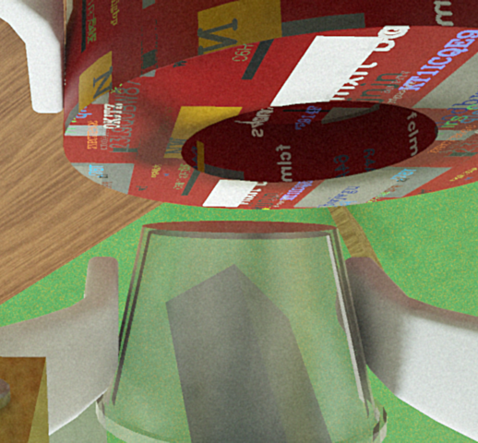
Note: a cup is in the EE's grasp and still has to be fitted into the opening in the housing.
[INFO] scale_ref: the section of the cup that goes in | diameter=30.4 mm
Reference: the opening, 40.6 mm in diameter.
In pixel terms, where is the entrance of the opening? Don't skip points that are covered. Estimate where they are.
(303, 148)
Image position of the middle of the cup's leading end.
(237, 225)
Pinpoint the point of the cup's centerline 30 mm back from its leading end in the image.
(235, 410)
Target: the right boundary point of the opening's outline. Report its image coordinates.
(435, 139)
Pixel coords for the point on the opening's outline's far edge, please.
(300, 181)
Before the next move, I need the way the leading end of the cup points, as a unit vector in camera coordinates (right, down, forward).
[0.00, -1.00, -0.05]
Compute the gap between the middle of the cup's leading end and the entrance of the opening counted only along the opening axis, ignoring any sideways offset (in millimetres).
13.6 mm
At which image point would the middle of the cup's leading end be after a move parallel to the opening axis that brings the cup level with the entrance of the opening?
(233, 145)
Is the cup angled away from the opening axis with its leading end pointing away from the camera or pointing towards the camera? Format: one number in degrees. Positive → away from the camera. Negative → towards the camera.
-16
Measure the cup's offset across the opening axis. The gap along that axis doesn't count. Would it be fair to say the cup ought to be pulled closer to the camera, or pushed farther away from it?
pushed
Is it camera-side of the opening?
Yes.
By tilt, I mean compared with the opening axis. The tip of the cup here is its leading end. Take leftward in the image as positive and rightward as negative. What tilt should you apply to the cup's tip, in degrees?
3°
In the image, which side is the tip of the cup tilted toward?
Right
